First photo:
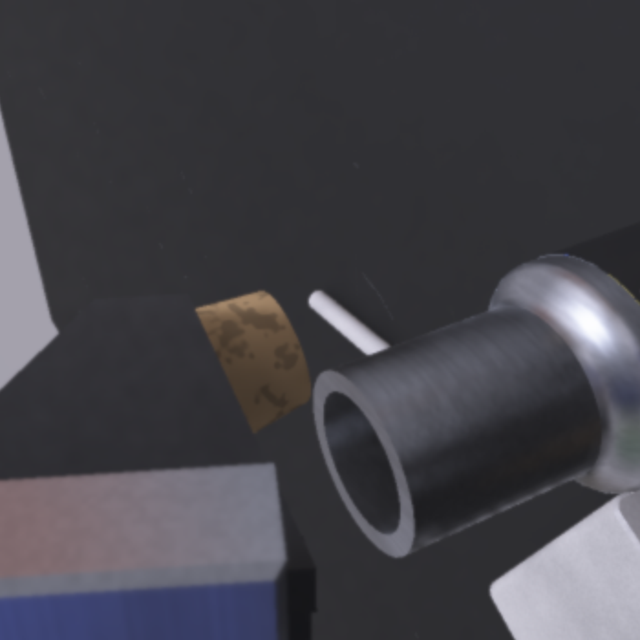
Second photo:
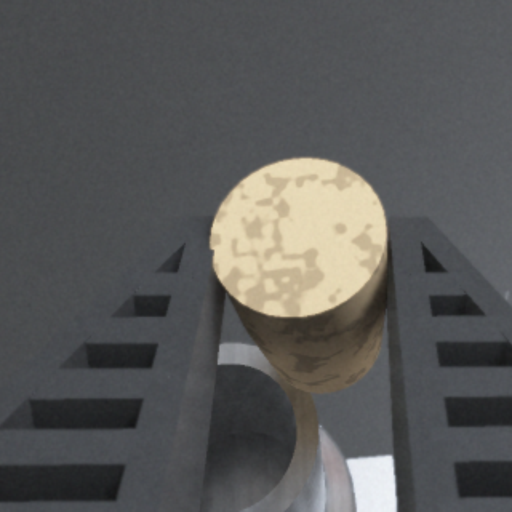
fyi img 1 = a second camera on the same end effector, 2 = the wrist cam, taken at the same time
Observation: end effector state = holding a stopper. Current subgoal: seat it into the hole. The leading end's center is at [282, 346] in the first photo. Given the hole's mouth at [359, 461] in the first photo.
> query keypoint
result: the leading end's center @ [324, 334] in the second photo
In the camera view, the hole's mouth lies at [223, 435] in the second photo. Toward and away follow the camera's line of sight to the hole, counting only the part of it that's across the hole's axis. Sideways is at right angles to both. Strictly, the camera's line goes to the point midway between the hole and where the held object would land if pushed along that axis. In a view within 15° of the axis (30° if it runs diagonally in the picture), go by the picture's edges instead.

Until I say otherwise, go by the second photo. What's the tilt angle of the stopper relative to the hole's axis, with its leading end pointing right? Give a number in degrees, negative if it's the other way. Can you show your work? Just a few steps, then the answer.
Leading end at [324, 334]
20 mm back along its center line: [305, 260]
If it were straight, that would be at [318, 261]
The difference has a component of 13.0 px left
At about 9.01 px/mm, that's 13.0 / 9.01 = 1.4 mm
Its back end leans asin(1.4 / 20) = 4° that way, so its leading end points right
Answer: +4
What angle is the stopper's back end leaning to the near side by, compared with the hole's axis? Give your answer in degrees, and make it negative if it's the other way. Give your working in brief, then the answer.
If it were straight, the stopper would be seen about 23° from end-on
It's seen about 24° from end-on
Its back end leans 24 - 23 = 1° to the far side, so its leading end points to the near side
Answer: -1
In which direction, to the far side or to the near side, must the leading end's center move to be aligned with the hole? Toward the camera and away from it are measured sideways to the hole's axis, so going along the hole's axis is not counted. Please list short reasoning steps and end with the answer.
The second photo: leading end at [324, 334], hole at [223, 435]
The first photo: leading end at [282, 346], hole at [359, 461]
Let g be the gap along the axis, d the offset away from the second photo's camera, and s the offset to the right in the second photo
s ≈ 14.5 mm
In the second photo it looks 6.3 mm out along the axis: 0.33 g + 0.93 d - 0.16 s = 6.3
In the first photo it looks 3.3 mm out along the axis: 0.93 g + 0.29 d - 0.22 s = 3.3
Solving: g = 4.6 mm, d = 7.6 mm
Answer: Near side
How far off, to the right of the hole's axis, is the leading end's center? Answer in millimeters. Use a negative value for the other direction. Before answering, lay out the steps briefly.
Leading end at [324, 334], hole at [223, 435]
Gap along the axis ≈ 4.6 mm
Pushed straight in, it lands at [325, 349]
Its miss has a component of 116.1 px right
Scale that way ≈ 7.98 px/mm
Offset = 116.1 / 7.98 = 14.5 mm
Answer: +14.5
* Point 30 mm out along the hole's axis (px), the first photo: [132, 554]
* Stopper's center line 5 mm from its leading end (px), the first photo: [246, 361]
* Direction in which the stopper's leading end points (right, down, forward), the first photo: [0.91, -0.32, 0.27]
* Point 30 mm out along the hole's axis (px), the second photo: [190, 335]
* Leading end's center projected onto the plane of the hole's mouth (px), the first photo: [314, 335]
